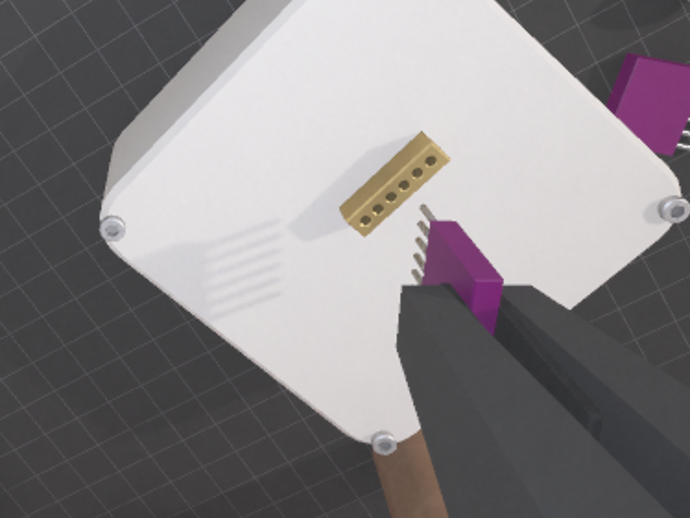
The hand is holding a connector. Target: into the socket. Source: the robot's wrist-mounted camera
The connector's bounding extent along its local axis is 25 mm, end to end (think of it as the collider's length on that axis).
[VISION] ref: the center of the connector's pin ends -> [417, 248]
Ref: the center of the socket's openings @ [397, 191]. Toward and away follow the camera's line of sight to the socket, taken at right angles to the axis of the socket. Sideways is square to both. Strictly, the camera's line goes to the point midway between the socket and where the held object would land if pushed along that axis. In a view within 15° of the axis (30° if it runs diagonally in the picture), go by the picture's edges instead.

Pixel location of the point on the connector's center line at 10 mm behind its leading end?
[439, 280]
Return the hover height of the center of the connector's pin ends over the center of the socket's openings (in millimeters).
6 mm
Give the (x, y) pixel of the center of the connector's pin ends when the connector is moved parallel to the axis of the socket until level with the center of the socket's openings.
[406, 230]
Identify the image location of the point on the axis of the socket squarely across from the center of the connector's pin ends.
[409, 208]
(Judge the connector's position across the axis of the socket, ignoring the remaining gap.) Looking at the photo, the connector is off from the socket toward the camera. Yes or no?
No
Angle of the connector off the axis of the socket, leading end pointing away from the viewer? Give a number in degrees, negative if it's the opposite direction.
-2
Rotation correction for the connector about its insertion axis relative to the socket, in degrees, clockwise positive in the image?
+41
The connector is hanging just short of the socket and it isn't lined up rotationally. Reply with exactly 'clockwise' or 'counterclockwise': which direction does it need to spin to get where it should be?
clockwise
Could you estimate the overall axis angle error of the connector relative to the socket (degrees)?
2°
